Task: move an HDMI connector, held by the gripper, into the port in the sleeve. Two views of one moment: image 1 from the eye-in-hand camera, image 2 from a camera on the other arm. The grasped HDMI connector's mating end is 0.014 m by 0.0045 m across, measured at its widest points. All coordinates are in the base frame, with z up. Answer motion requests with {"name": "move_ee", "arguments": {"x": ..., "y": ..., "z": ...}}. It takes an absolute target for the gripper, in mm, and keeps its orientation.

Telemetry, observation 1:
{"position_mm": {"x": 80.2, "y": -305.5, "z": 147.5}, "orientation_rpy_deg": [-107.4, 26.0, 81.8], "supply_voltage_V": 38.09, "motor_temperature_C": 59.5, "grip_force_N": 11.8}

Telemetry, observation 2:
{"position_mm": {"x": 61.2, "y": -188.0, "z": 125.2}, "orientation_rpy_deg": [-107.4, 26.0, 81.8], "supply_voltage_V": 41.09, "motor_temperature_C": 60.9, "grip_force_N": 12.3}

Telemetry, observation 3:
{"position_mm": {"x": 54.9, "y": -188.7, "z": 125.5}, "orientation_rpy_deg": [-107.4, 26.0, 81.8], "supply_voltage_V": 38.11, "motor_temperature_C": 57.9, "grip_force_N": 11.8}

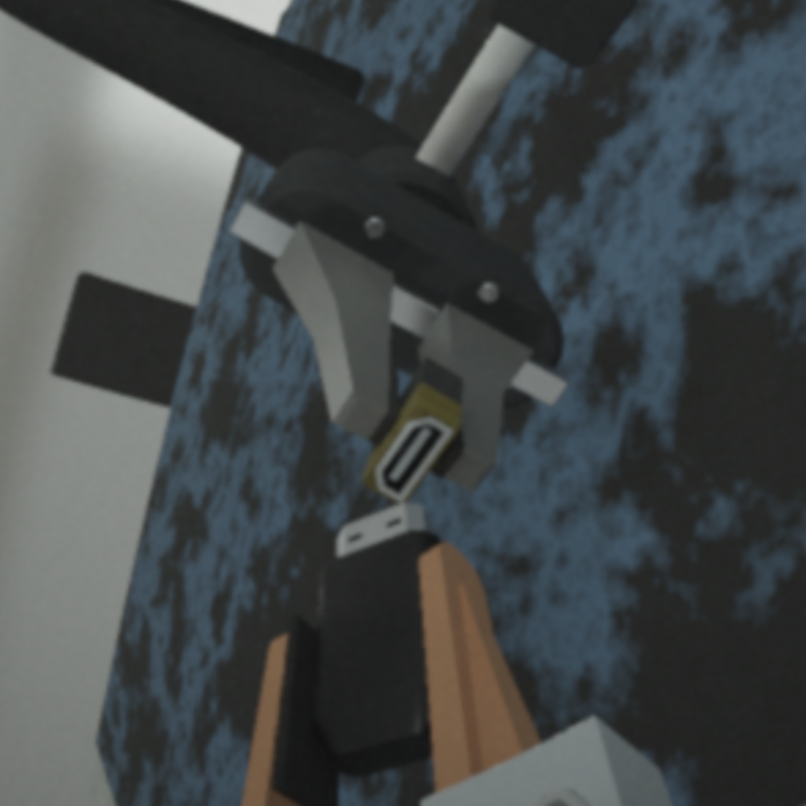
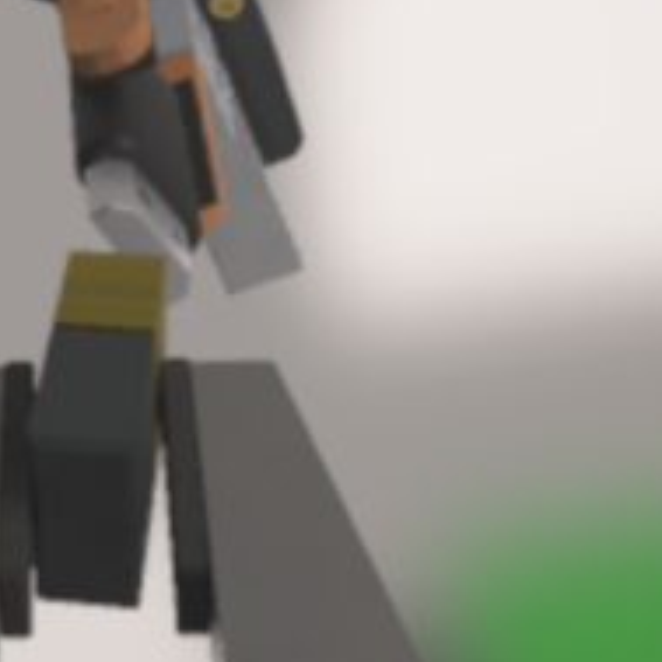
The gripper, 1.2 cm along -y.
{"name": "move_ee", "arguments": {"x": 54.9, "y": -200.7, "z": 125.5}}

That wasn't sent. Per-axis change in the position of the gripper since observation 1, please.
{"x": -25.3, "y": 116.8, "z": -22.0}

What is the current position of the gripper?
{"x": 54.9, "y": -188.7, "z": 125.5}
